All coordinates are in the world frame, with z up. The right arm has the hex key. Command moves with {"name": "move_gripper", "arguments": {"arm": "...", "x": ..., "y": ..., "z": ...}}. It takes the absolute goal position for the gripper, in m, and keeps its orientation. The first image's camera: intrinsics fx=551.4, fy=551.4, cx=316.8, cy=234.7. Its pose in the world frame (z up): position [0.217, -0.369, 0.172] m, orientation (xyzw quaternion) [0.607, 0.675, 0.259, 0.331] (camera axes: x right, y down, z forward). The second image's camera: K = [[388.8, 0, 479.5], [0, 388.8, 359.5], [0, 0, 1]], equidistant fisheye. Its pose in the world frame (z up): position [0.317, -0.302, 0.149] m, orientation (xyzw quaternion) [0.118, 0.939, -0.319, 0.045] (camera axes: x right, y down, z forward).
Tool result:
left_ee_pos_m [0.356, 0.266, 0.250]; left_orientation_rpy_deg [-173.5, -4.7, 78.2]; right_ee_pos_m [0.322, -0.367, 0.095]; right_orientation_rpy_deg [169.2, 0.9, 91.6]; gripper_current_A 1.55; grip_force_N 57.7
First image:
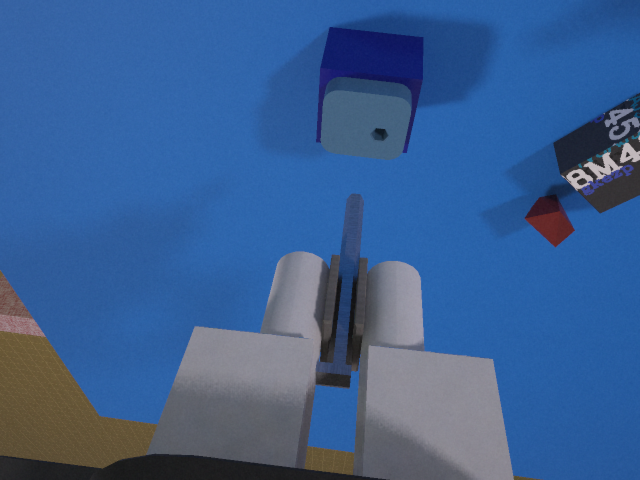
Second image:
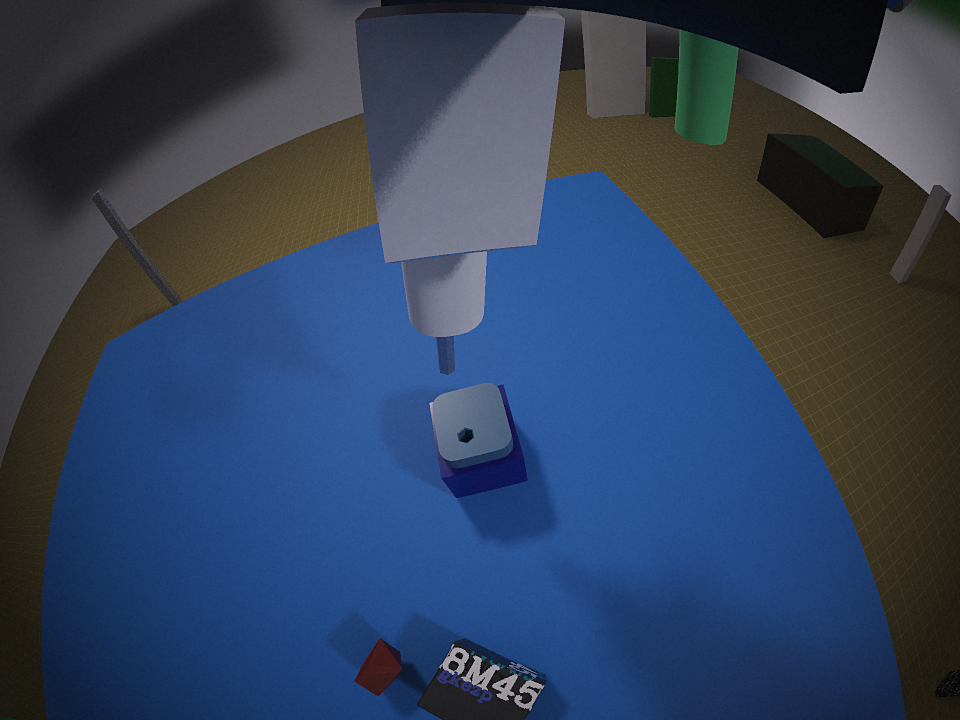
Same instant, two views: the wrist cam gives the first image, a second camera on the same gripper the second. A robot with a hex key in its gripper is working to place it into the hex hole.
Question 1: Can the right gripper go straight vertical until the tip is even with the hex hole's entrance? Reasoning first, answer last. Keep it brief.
Now at [0.322, -0.367, 0.095]
Move by [0.000, 0.000, -0.031]
x: 0.322 + 0.000 = 0.322
y: -0.367 + 0.000 = -0.367
z: 0.095 - 0.031 = 0.064
=> {"name": "move_gripper", "arguments": {"arm": "right", "x": 0.322, "y": -0.367, "z": 0.064}}

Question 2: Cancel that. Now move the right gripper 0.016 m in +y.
{"name": "move_gripper", "arguments": {"arm": "right", "x": 0.322, "y": -0.351, "z": 0.095}}
